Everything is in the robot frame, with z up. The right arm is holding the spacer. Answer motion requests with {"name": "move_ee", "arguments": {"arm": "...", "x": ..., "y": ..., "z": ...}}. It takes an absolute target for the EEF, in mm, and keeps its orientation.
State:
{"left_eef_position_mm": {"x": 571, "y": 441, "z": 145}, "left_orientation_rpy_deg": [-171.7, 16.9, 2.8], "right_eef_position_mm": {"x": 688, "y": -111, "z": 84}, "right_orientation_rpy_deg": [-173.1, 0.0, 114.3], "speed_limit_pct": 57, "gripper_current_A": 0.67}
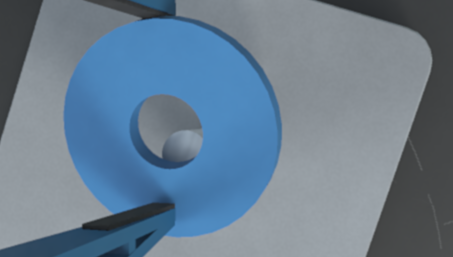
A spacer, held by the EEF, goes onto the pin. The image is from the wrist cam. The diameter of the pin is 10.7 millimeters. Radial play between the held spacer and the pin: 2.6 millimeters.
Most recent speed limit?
57%
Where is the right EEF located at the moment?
{"x": 688, "y": -111, "z": 84}
